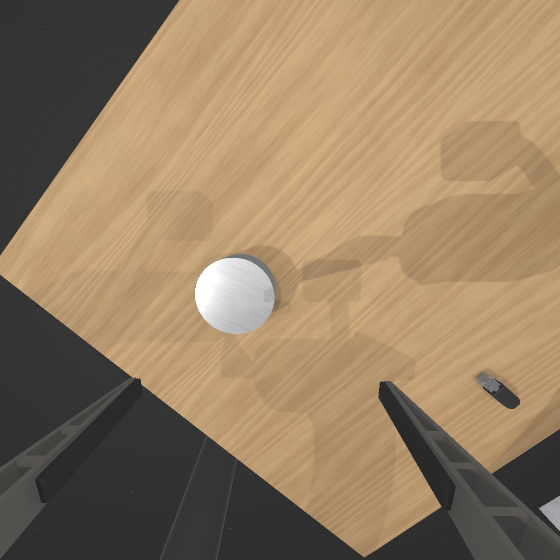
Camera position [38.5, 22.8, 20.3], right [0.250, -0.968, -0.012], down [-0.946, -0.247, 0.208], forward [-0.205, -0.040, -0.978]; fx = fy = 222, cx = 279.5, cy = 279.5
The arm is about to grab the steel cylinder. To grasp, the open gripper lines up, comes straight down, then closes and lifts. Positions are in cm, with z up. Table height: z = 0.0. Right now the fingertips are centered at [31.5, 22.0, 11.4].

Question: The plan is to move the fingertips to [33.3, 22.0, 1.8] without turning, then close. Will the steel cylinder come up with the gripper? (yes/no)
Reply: no
